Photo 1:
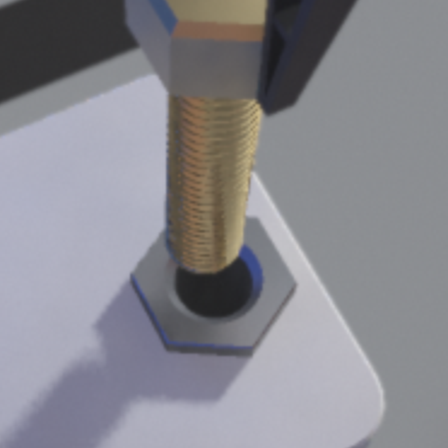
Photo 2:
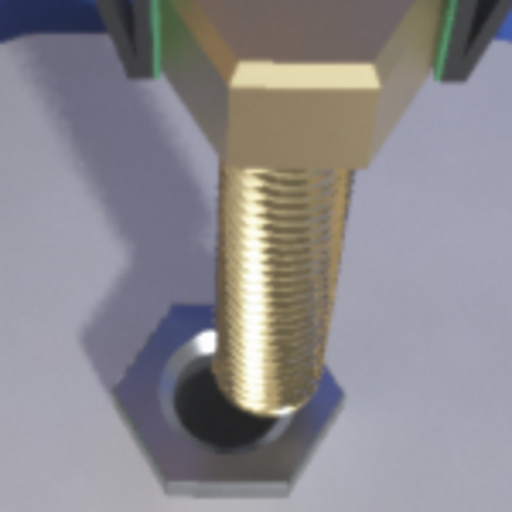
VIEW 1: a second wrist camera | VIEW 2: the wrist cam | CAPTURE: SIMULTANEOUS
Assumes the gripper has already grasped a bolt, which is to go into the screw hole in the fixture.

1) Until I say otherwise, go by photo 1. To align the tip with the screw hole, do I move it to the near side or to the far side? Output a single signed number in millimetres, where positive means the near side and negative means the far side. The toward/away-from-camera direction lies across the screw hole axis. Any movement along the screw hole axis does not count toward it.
4.6

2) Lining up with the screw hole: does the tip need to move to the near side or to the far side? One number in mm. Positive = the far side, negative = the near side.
-4.6

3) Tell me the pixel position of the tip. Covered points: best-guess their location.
(202, 240)

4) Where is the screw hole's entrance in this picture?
(213, 278)

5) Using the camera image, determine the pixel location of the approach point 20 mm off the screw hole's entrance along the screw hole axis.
(218, 234)

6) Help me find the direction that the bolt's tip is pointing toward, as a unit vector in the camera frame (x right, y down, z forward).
[0.02, 0.43, 0.90]

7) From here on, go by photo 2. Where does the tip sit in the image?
(267, 368)

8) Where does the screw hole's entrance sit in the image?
(228, 391)

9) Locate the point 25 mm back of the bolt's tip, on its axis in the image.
(275, 283)

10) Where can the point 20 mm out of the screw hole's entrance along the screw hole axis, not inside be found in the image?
(231, 328)

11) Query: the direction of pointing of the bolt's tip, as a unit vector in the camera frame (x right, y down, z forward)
[0.02, 0.43, 0.90]

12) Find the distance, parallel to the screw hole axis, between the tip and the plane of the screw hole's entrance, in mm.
7.7 mm

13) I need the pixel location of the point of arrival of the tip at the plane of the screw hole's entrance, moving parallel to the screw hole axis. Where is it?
(265, 391)

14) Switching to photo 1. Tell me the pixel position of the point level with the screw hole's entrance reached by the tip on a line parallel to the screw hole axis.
(201, 256)
